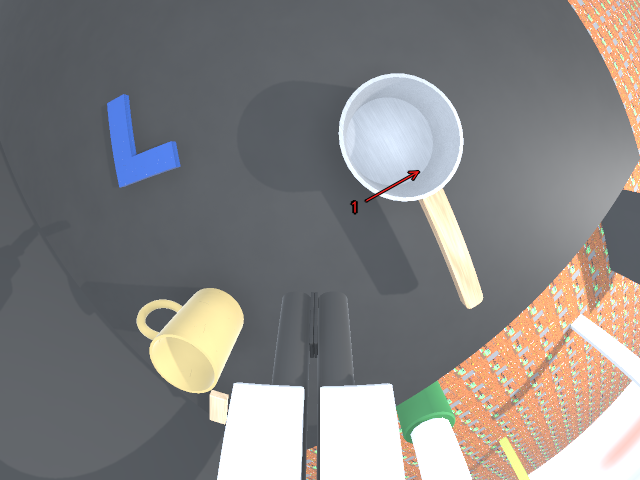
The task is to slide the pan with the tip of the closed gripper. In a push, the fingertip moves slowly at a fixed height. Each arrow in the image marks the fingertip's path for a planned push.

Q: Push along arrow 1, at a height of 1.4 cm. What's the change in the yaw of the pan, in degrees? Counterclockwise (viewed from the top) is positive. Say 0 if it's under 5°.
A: 30

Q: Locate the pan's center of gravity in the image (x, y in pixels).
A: (401, 150)
